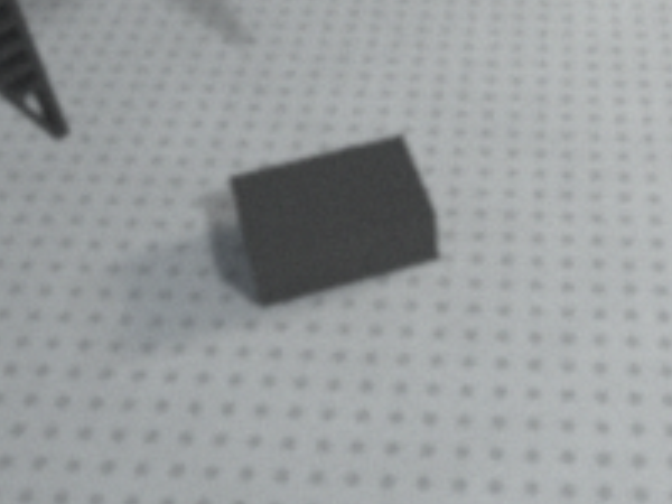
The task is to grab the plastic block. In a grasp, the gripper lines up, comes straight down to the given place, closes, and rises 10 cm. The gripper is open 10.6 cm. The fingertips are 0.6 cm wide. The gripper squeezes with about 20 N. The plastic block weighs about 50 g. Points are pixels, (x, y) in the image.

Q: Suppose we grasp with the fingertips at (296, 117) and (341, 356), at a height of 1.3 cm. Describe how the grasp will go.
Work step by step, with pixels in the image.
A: Way in: clear.
The fingers overlap it by 1.1 cm from their tips.
Width at the pads: 3.9 cm
Once gripped, the pads press on it about 5° from head-on.
Weight: about 50 g
Center of mass: (334, 218), 0.6 cm horizontally from the middle of where it's gripped
The pads can hold that.
Answer: It's held firmly, and lifts cleanly.
